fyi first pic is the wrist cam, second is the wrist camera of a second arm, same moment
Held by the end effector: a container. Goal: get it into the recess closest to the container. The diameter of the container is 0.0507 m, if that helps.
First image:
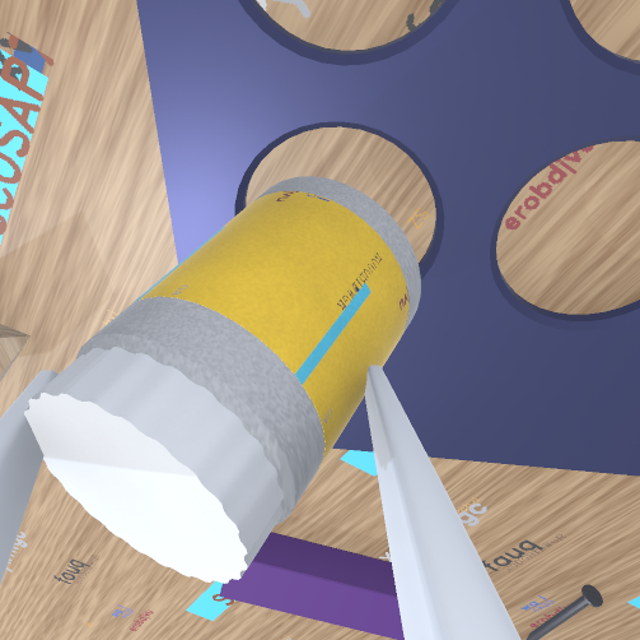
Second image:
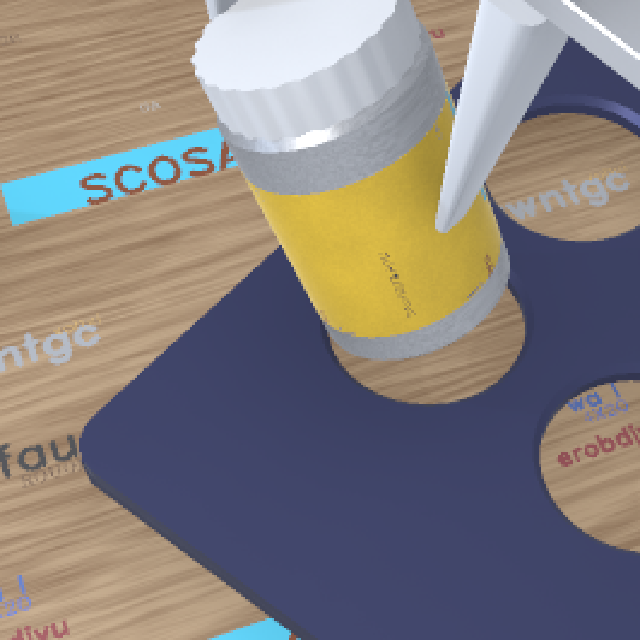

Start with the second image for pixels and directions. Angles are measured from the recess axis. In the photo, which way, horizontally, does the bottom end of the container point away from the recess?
Right

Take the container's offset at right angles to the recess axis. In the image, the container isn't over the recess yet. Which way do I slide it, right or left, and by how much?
Right, 2 mm

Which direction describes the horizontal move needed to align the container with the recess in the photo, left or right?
Right

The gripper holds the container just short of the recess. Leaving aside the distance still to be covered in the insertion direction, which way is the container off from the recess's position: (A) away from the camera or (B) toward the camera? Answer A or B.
B

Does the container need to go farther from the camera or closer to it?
Farther from the camera, by 3 mm.

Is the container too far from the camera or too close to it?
Too close to the camera, by 3 mm.

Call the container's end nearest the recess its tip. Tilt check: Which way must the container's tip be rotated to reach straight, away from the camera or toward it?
The tip must be rotated 10° away from the camera.

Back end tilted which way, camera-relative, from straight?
Away from the camera.

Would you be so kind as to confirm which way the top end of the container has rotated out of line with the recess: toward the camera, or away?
Away
